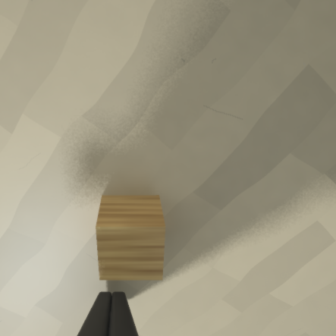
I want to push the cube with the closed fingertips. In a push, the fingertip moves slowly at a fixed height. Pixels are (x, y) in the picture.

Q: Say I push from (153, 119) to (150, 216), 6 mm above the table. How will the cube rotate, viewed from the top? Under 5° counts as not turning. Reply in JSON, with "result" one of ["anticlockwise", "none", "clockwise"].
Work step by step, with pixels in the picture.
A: In the picture, it goes mostly down.
The center of mass is at (130, 235). Projected to the push's height, it's at (130, 226).
The push's line passes right of the center of mass.
Pushing down, right of the center of mass, turns it clockwise.
Answer: {"result": "clockwise"}
